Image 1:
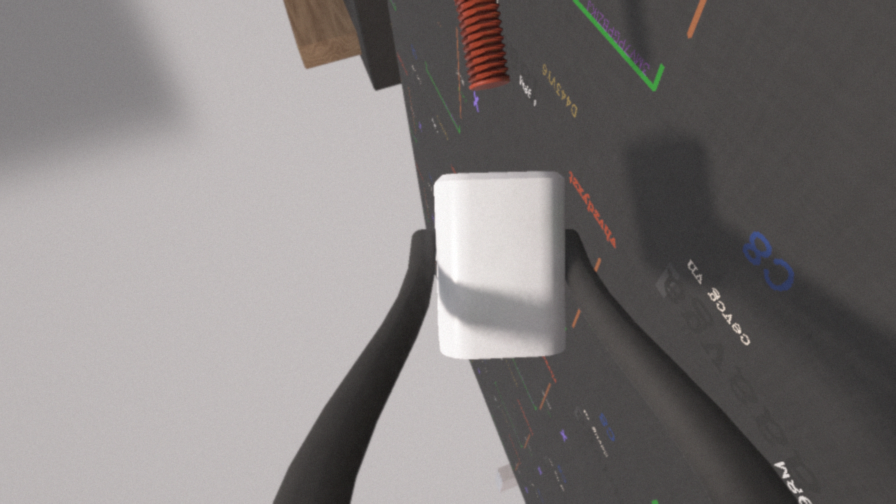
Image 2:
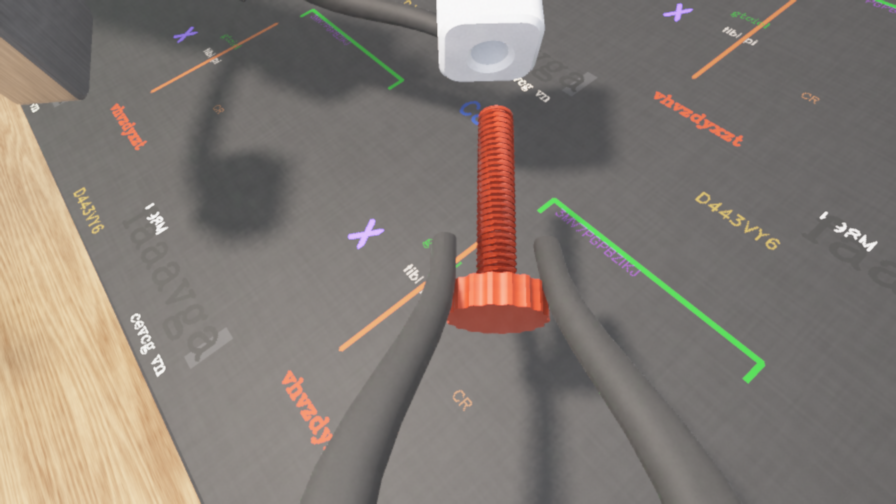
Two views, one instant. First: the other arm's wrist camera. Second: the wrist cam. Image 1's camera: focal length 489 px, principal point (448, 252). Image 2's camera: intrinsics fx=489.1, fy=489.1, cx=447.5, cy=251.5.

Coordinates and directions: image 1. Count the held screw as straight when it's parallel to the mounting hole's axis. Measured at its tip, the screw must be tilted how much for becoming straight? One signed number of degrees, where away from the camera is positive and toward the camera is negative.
-5.5°

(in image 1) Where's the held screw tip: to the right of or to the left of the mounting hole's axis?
Left

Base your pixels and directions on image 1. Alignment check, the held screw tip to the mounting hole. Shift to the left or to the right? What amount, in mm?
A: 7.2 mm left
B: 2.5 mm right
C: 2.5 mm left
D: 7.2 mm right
B

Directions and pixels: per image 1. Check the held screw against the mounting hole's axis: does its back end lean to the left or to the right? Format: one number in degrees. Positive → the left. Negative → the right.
7.9

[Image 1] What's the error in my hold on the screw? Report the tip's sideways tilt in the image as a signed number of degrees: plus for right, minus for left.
7.9°
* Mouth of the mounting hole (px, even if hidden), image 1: (500, 176)
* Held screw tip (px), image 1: (490, 85)
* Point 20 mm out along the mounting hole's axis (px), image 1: (499, 104)
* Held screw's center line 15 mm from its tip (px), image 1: (481, 29)
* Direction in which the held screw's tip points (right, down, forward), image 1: [0.17, 0.97, 0.17]
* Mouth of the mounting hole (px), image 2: (490, 57)
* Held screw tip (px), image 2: (495, 116)
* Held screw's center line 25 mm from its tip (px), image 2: (496, 180)
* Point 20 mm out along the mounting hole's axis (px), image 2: (493, 107)
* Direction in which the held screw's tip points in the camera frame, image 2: [0.04, -0.91, 0.41]
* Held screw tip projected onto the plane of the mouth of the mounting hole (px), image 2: (491, 52)
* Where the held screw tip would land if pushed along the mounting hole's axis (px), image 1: (491, 176)
